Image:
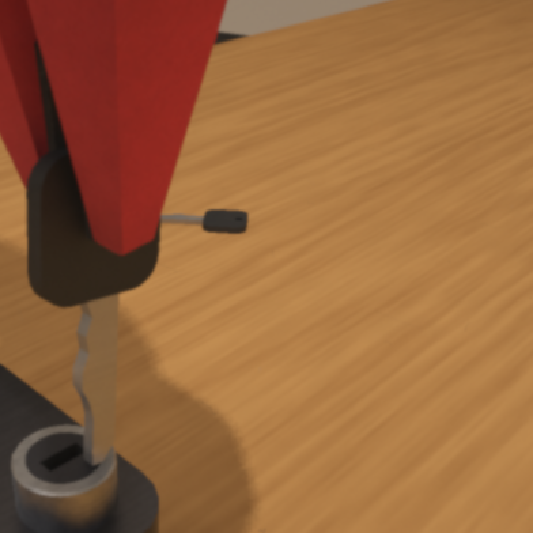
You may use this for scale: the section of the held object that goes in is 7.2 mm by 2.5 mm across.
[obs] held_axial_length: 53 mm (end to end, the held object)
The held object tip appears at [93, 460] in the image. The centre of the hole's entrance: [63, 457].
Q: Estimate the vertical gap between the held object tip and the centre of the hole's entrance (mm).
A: 0.4 mm

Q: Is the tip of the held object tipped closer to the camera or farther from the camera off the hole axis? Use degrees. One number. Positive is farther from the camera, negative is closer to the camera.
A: -7

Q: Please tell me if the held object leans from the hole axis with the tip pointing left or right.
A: left

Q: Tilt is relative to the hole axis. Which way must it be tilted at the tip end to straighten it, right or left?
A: right

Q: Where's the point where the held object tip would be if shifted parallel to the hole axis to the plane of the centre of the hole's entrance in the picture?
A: [93, 461]

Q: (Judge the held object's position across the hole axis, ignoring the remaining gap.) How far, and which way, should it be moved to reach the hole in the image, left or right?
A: 5.0 mm left

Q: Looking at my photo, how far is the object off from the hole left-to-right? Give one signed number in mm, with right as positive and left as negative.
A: +5.0 mm

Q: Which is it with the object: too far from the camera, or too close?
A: Too close to the camera, 1.8 mm.

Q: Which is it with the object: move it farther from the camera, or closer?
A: Move it farther from the camera, 1.8 mm.
